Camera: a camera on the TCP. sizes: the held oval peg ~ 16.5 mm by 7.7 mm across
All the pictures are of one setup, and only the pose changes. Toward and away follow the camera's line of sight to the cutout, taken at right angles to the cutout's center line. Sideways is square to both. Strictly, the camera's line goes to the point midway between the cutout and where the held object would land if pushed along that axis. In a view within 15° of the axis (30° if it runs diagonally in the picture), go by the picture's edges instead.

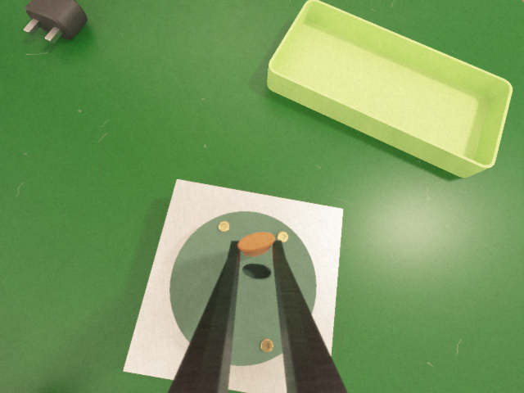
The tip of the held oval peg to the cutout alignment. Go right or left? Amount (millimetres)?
1 mm right
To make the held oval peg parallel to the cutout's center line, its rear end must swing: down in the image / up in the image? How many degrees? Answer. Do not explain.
0°
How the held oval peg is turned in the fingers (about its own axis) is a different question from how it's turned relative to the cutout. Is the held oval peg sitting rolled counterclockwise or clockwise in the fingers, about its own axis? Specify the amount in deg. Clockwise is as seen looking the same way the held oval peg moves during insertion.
13° counterclockwise
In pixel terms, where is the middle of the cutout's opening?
(256,271)
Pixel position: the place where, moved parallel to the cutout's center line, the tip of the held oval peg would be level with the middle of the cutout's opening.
(256,250)
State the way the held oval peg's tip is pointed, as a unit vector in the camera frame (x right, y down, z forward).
[-0.02, 0.28, 0.96]

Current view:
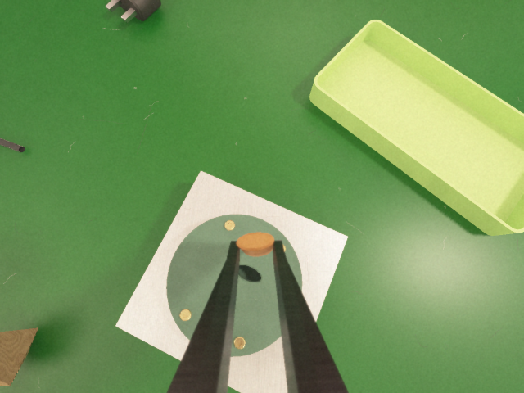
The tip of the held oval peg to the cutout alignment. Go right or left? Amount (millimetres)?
6 mm left
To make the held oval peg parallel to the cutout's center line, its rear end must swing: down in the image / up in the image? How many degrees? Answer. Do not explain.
3° down
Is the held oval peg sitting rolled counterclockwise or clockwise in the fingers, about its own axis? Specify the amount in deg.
5° counterclockwise
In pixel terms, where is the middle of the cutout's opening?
(248,273)
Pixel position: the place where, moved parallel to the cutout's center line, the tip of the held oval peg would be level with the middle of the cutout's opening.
(258,251)
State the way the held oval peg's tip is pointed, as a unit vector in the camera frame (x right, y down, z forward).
[0.02, 0.29, 0.96]

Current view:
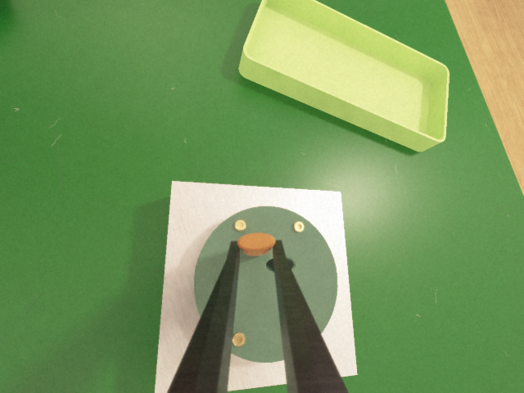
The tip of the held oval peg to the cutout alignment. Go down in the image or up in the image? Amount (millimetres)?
10 mm down
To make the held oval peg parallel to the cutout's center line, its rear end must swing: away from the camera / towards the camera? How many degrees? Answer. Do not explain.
13° away
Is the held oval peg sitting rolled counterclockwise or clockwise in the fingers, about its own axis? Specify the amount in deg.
2° counterclockwise
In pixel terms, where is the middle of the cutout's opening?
(280,264)
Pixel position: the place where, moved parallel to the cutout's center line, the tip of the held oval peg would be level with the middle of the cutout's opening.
(255,249)
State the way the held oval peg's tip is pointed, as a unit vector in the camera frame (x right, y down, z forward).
[-0.02, 0.28, 0.96]

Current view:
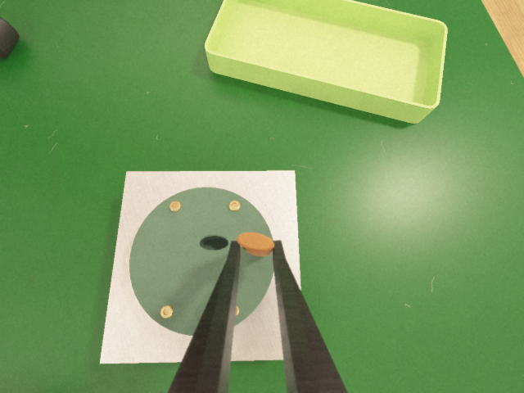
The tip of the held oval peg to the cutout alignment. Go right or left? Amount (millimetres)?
26 mm left
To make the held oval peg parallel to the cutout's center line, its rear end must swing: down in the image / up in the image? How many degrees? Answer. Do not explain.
0°
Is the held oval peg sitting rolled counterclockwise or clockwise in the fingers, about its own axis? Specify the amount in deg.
13° clockwise
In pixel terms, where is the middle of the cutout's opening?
(213,242)
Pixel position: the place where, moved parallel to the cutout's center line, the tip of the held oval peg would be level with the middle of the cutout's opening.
(257,249)
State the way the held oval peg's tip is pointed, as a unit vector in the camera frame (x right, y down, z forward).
[0.01, 0.27, 0.96]

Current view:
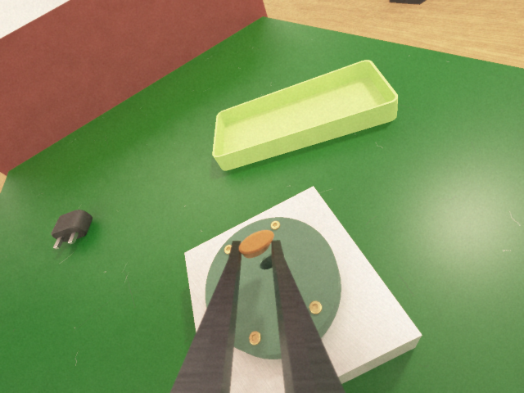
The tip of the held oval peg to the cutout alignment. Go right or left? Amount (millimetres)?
3 mm right
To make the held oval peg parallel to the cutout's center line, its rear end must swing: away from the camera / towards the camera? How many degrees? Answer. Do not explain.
31° away
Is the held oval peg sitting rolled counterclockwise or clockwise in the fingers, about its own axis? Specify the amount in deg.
27° counterclockwise
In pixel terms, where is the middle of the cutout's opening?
(271,260)
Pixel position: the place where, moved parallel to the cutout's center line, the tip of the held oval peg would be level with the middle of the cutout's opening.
(268,264)
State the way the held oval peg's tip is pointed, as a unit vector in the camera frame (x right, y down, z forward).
[-0.02, 0.28, 0.96]

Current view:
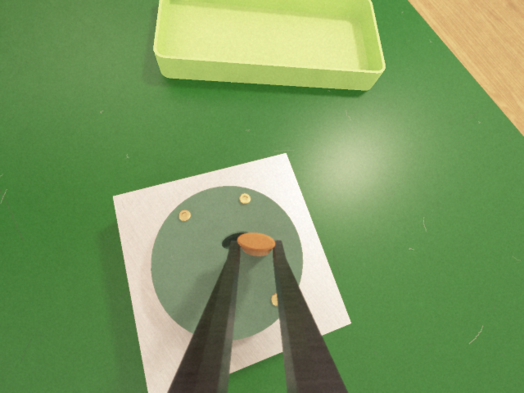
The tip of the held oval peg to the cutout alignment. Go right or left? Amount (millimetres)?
12 mm left
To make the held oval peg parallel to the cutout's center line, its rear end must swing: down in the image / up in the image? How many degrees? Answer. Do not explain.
2° up
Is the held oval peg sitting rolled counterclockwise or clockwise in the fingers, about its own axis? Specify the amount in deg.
7° clockwise
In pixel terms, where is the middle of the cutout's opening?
(236,240)
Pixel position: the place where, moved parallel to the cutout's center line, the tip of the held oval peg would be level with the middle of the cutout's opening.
(256,249)
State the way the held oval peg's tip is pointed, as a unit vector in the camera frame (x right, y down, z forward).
[-0.02, 0.28, 0.96]

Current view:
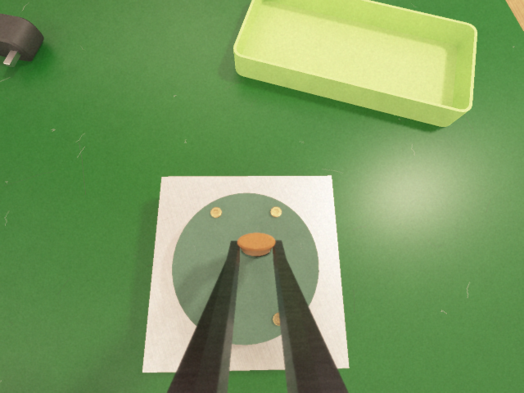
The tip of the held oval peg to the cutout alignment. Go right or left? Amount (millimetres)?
0 mm
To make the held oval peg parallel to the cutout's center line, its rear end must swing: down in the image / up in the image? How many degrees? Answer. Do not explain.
0°
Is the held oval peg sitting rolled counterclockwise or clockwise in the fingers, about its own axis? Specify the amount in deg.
0°
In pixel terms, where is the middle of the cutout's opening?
(256,249)
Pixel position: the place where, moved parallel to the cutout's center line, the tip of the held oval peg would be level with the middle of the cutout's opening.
(256,249)
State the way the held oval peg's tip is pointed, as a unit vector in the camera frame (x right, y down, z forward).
[-0.02, 0.28, 0.96]

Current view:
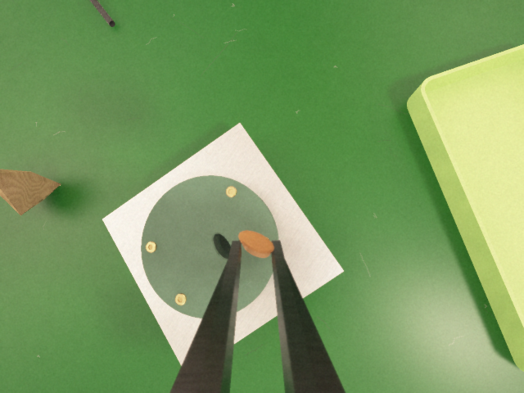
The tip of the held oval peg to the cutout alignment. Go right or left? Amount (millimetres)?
21 mm left
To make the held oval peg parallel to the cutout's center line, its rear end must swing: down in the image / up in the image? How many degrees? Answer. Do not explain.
9° down
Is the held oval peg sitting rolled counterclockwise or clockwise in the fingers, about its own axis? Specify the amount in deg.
25° clockwise
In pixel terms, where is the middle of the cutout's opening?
(222,246)
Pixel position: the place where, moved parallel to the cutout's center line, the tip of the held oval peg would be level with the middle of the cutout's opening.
(257,248)
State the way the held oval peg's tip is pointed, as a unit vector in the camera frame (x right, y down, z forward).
[-0.02, 0.28, 0.96]
